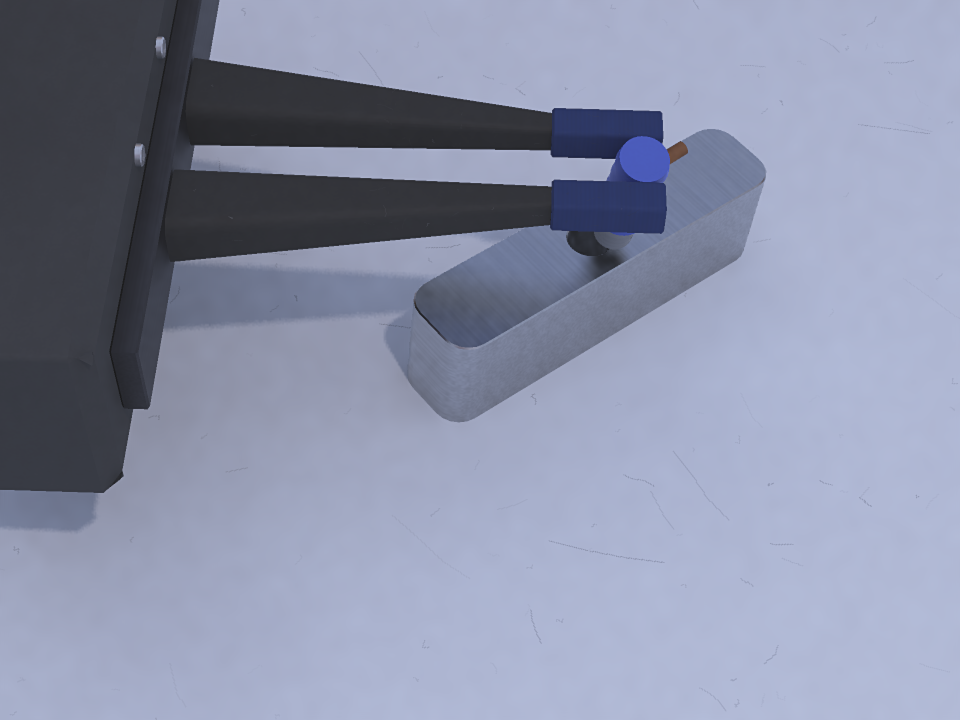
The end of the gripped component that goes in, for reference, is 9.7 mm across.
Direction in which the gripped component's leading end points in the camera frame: [-0.11, 0.35, 0.93]
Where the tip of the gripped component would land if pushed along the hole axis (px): [610, 244]
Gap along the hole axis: 4.6 mm
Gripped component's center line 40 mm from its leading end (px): [644, 159]
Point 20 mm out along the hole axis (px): [600, 183]
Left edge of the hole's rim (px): [567, 233]
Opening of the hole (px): [589, 238]
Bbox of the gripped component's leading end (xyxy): [594, 215, 631, 249]
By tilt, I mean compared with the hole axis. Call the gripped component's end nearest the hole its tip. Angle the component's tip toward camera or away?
toward
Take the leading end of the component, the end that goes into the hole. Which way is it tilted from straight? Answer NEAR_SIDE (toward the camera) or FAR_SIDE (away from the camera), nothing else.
FAR_SIDE
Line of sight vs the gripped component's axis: 27 degrees
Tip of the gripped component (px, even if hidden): [612, 232]
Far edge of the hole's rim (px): [592, 222]
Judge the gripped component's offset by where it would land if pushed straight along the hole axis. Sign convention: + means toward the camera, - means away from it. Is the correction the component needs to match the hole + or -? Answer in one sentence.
The correction is -.
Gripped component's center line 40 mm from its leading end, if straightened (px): [637, 117]
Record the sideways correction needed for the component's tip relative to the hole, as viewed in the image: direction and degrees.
Right, 5°
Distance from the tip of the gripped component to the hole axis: 5.4 mm
